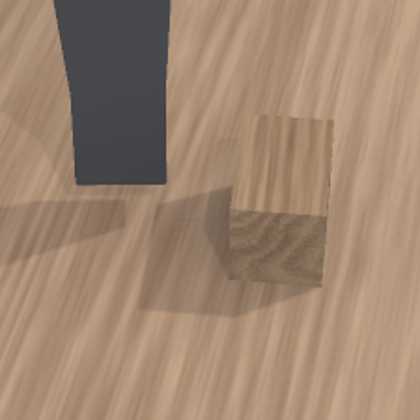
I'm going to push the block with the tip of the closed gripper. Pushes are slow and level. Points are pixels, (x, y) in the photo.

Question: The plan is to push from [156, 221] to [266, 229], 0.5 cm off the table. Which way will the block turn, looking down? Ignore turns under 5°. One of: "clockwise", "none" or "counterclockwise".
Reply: counterclockwise
